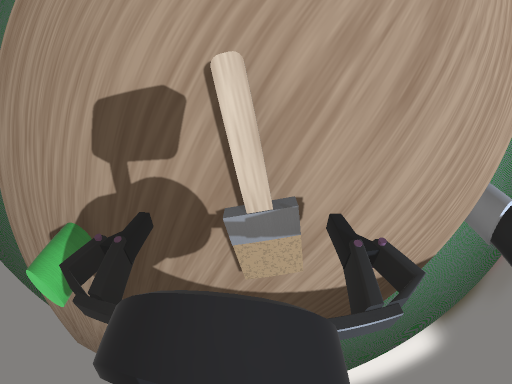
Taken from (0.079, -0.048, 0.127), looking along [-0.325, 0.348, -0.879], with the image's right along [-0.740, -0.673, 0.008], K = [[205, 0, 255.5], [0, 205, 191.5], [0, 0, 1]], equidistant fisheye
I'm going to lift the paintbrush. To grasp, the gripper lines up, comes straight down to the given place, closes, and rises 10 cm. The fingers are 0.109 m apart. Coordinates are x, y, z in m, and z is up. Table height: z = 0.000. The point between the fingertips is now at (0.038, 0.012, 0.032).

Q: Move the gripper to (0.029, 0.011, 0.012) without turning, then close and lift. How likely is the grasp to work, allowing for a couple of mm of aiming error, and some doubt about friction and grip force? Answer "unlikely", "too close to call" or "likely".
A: too close to call

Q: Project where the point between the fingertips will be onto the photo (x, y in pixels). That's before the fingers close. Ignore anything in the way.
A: (249, 212)
